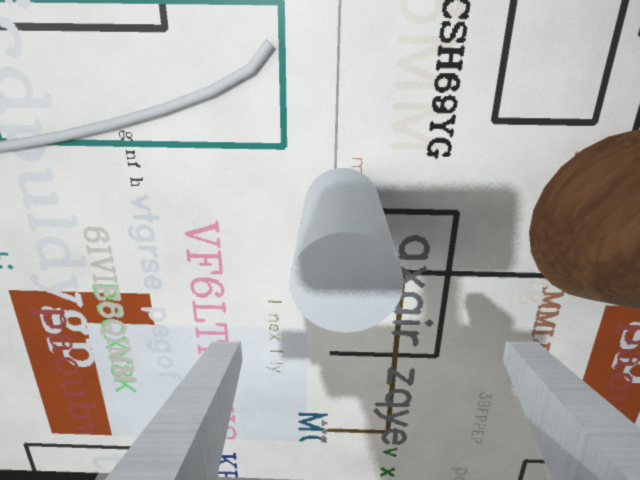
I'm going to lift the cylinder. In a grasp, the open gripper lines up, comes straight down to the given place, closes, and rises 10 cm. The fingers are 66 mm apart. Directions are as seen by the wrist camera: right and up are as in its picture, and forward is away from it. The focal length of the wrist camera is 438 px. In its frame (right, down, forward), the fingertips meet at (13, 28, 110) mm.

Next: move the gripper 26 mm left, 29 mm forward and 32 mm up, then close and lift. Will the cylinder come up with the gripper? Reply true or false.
false
